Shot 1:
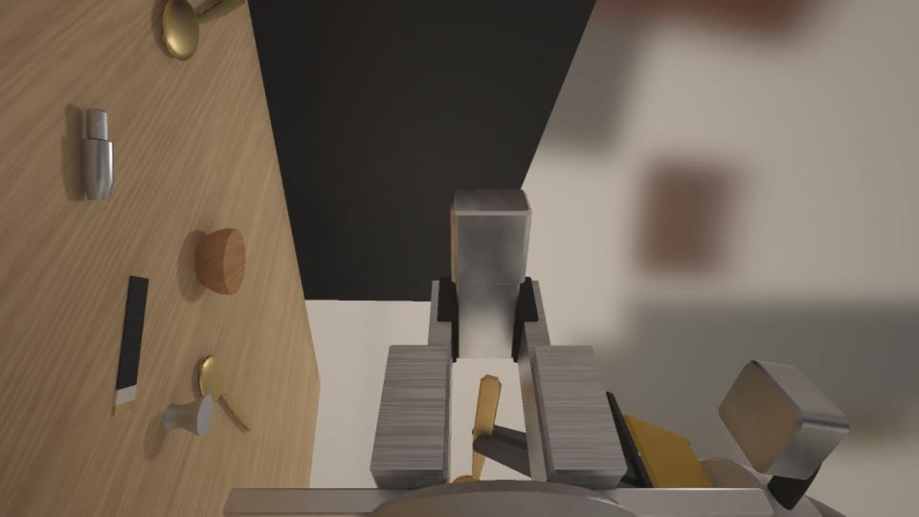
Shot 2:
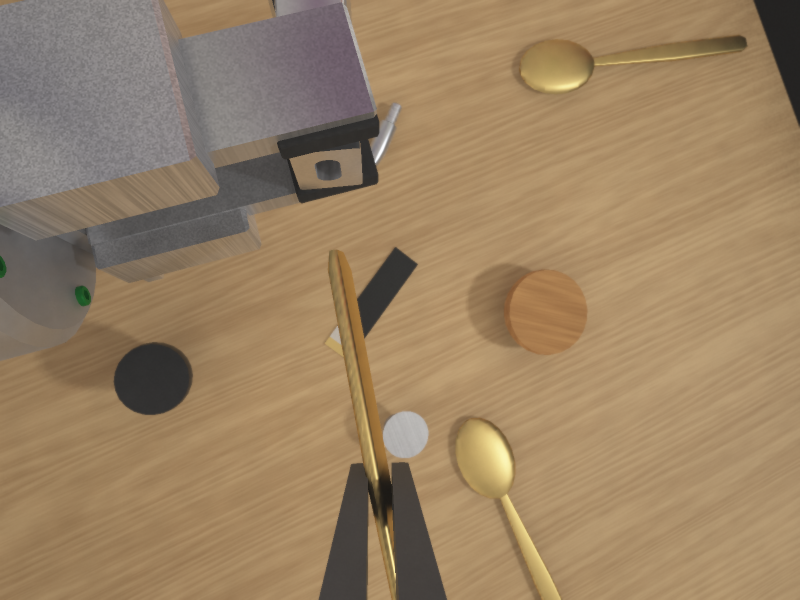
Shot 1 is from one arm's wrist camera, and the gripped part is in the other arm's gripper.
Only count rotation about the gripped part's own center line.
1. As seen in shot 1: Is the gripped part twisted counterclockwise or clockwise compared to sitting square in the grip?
Clockwise
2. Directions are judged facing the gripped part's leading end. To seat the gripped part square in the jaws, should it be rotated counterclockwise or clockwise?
Counterclockwise
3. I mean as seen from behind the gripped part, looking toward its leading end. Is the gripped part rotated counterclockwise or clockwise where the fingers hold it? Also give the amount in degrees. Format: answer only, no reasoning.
Counterclockwise, 16 degrees
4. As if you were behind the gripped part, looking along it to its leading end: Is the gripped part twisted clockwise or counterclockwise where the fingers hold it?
Counterclockwise
